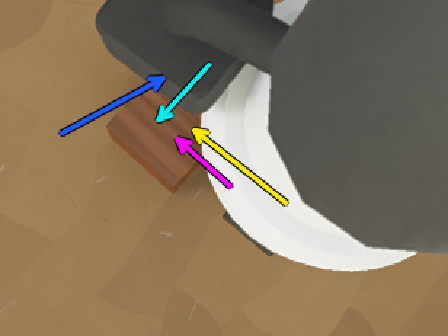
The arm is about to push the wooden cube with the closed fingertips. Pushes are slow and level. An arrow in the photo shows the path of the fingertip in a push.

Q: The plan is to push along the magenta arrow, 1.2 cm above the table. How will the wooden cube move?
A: It slides along with almost no turn.
